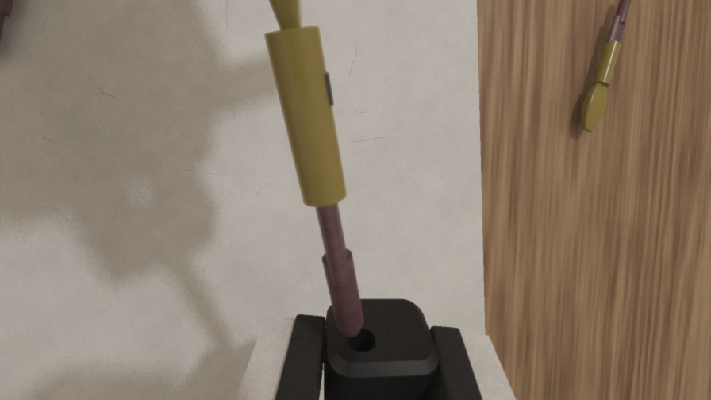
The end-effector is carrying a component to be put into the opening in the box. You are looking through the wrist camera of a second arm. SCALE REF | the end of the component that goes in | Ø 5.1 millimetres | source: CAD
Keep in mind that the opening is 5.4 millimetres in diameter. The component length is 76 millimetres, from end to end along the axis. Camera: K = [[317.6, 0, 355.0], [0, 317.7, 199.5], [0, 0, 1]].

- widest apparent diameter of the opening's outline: 28 px
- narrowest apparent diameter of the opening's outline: 23 px
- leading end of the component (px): (351, 331)
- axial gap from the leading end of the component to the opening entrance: 3 mm
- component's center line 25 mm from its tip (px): (328, 214)
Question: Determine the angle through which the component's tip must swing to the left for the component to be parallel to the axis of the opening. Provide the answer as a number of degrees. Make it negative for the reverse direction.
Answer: 13
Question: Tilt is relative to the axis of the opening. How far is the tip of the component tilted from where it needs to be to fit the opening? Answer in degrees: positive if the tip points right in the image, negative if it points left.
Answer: +13°
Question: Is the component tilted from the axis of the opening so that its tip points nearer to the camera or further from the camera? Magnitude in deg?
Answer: 0°
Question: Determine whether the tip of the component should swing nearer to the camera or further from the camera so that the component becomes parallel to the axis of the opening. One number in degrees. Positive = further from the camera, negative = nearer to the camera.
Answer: 0
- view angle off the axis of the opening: 40°
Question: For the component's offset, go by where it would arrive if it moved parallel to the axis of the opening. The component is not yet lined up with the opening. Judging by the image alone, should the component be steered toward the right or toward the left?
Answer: Toward the right
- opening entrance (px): (361, 338)
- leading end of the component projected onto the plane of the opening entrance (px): (350, 340)
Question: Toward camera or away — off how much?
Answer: 1 mm toward the camera.
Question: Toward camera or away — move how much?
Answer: 1 mm away from the camera.
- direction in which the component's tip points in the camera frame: [0.14, 0.90, 0.42]
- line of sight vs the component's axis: 43°
